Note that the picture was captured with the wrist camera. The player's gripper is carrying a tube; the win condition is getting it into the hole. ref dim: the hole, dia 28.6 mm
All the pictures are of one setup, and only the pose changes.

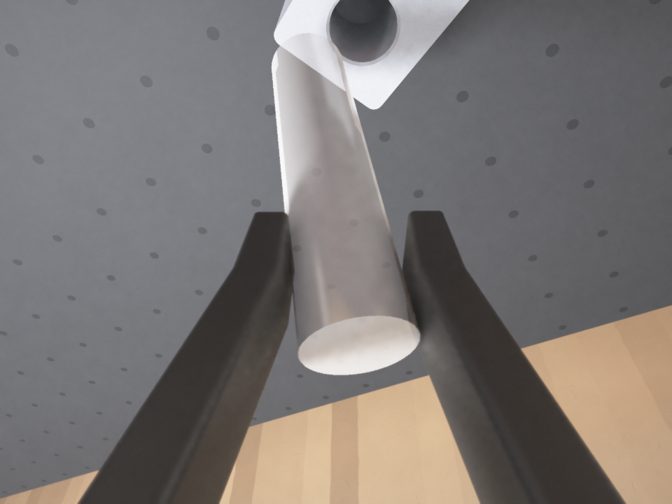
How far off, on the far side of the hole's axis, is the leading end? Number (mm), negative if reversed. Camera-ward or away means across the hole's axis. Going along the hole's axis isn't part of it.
7.4
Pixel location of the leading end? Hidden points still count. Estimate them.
[307, 67]
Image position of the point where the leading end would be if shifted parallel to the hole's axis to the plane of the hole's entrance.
[311, 44]

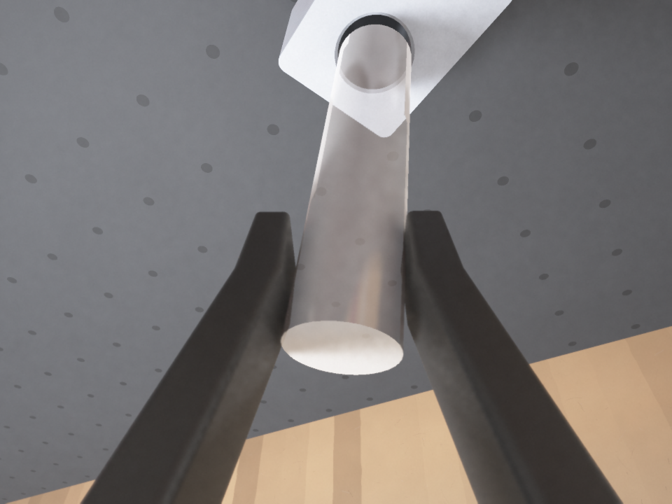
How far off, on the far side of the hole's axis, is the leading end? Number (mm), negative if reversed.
-0.1
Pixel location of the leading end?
[374, 59]
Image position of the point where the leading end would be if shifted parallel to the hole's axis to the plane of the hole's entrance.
[374, 55]

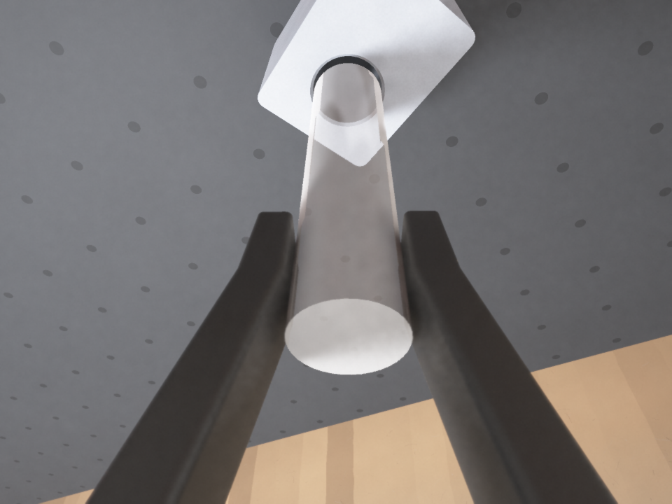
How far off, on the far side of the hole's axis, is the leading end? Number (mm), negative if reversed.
0.0
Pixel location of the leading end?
[347, 96]
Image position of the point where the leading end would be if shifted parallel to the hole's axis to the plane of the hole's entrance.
[347, 92]

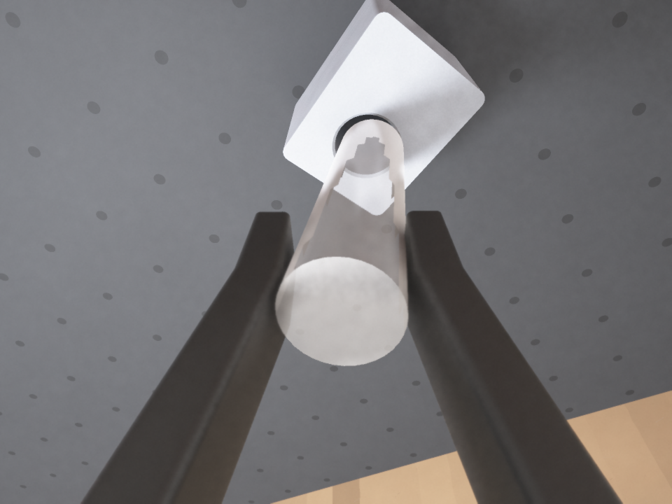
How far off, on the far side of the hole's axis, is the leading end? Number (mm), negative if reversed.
-0.1
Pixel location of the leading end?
[371, 150]
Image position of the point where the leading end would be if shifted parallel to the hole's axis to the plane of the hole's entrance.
[371, 146]

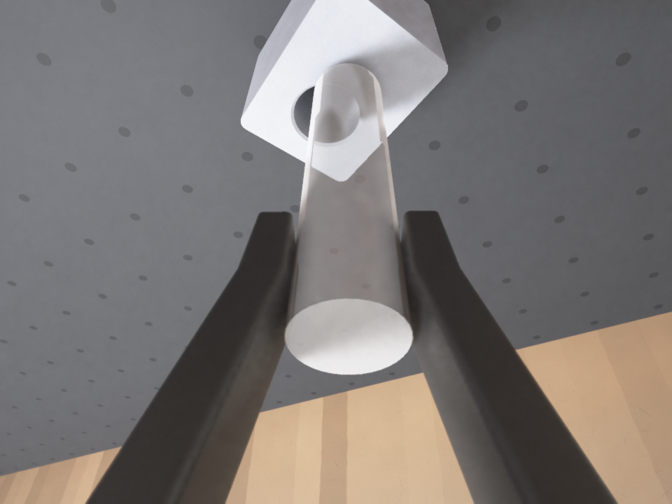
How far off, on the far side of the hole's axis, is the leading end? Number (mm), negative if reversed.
-11.4
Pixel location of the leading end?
[347, 96]
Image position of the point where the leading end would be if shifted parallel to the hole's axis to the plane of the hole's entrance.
[347, 93]

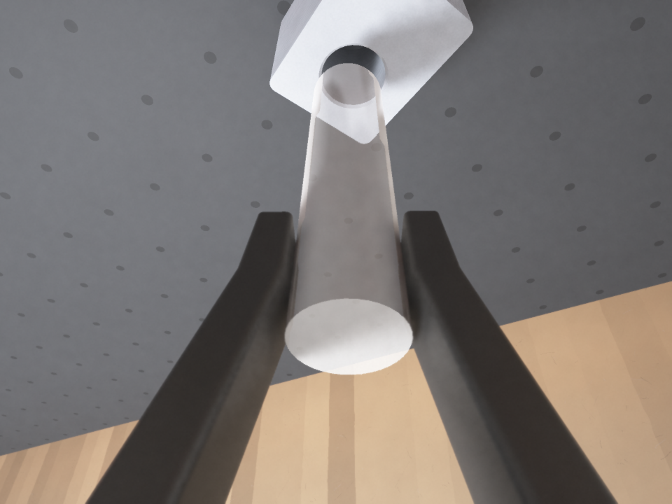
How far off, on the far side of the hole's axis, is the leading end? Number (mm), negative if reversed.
-4.2
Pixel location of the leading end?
[347, 96]
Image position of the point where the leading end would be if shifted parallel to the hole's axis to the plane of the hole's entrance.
[347, 69]

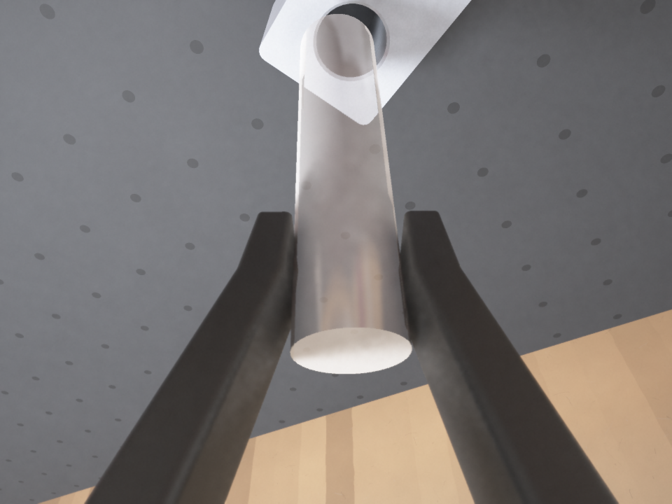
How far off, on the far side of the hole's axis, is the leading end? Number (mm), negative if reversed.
-3.4
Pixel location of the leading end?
[337, 48]
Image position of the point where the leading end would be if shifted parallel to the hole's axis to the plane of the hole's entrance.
[336, 35]

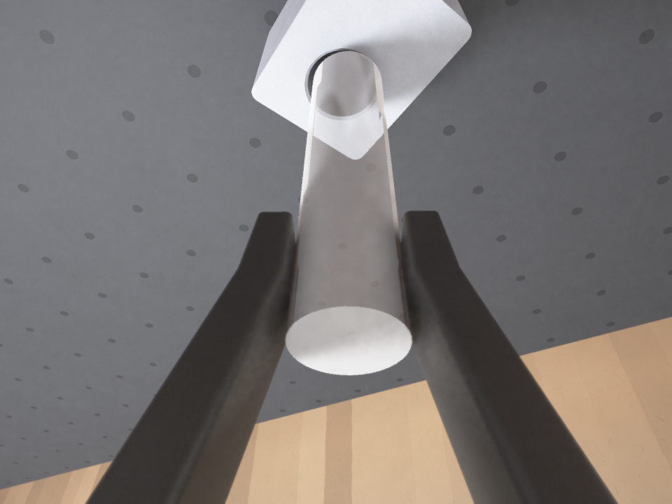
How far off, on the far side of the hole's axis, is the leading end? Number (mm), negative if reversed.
-2.4
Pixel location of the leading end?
[347, 84]
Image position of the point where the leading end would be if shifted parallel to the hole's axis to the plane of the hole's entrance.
[347, 80]
